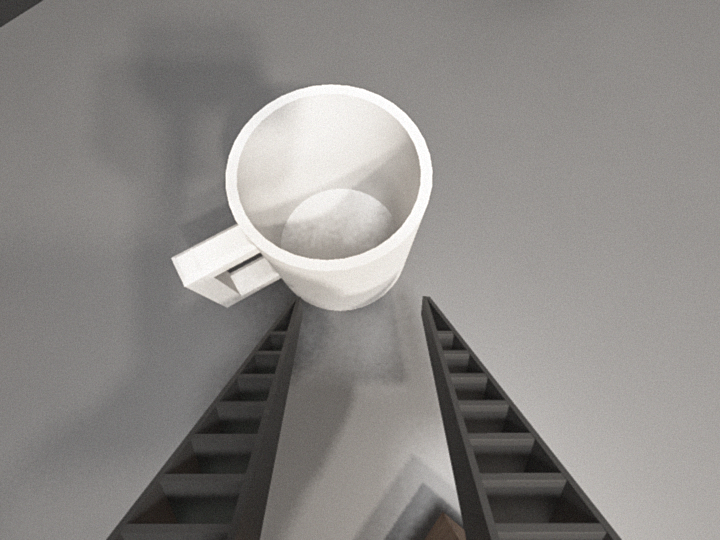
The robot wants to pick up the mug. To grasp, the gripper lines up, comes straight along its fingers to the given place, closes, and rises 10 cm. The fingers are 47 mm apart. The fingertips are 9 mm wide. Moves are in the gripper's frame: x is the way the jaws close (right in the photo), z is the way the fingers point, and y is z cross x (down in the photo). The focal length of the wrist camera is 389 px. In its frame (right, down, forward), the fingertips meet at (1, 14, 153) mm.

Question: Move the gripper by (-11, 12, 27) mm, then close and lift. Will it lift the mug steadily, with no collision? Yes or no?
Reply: No

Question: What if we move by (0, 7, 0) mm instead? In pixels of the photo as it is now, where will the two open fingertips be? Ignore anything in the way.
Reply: (303, 319) and (420, 318)

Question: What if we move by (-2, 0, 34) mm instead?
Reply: (306, 263) and (407, 263)

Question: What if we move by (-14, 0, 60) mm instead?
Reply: (290, 240) and (379, 239)

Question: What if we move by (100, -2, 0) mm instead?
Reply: (557, 299) and (679, 299)

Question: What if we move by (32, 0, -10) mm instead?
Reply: (385, 320) and (512, 320)

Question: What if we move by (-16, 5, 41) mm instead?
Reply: (282, 266) and (377, 266)

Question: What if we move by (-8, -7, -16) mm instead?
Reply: (271, 316) and (405, 315)
